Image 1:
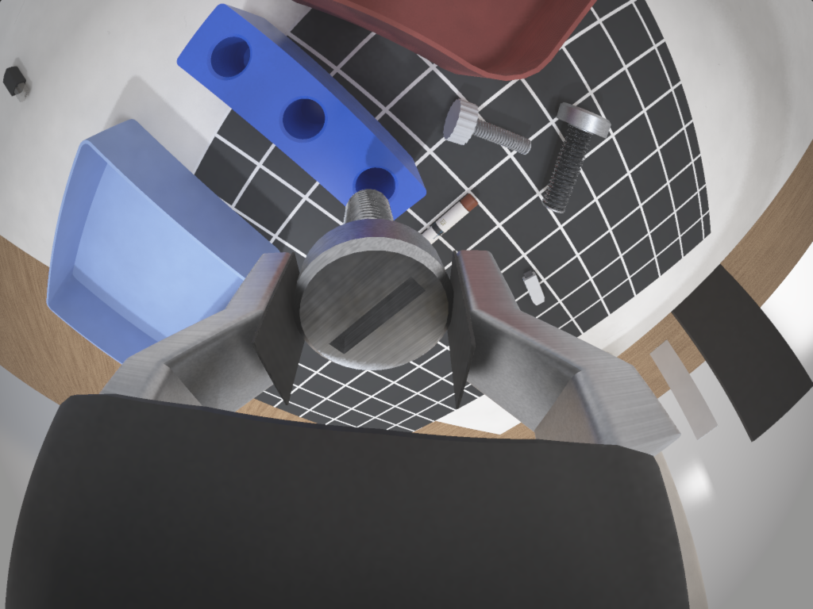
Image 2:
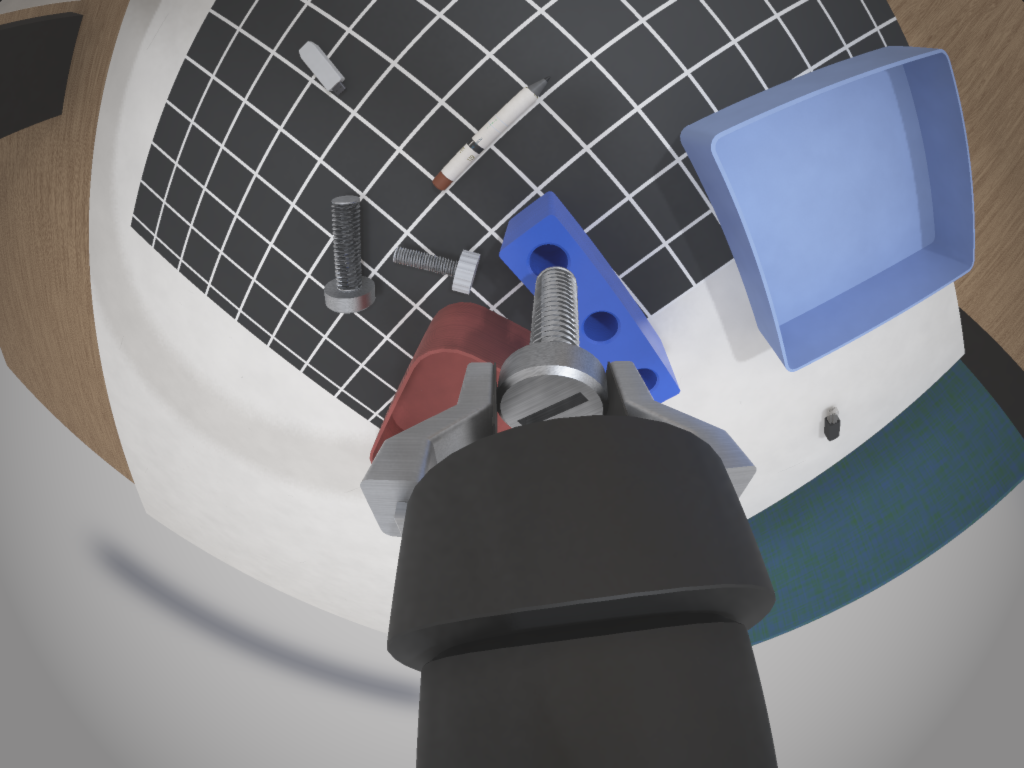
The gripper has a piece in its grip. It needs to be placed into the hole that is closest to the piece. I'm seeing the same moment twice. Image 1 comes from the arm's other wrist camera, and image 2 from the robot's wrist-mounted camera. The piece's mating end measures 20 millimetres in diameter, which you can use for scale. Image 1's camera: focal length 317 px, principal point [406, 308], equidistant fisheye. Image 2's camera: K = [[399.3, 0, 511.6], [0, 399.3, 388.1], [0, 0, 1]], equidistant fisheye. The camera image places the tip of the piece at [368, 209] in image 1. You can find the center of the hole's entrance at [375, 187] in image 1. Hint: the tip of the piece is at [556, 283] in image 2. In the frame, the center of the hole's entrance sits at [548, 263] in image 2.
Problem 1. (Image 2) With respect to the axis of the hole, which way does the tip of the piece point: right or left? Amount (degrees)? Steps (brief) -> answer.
Tip at [556, 283]
50 mm back along its center line: [554, 352]
If it were straight, that would be at [559, 340]
The difference has a component of 5.0 px left
At about 2.66 px/mm, that's 5.0 / 2.66 = 1.9 mm
Its tail end leans asin(1.9 / 50) = 2° that way, so its tip points right
=> Right, 2 deg
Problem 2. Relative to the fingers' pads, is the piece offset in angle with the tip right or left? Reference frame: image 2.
Right
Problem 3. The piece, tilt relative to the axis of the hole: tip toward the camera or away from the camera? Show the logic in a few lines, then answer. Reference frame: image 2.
If it were straight, the piece would be seen about 25° from end-on
It's seen about 32° from end-on
Its tail end leans 32 - 25 = 7° away from the camera, so its tip points toward the camera
=> Toward
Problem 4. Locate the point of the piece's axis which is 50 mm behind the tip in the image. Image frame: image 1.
[370, 260]
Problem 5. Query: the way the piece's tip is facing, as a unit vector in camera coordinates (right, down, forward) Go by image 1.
[-0.12, -0.58, 0.80]
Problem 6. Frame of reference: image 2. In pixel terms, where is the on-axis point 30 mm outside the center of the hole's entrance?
[549, 286]
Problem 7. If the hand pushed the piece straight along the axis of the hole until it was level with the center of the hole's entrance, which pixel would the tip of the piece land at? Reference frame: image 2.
[555, 262]
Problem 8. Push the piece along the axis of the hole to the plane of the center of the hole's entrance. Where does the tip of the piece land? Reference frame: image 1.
[368, 188]
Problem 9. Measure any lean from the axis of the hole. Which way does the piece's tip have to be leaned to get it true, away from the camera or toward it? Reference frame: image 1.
Toward
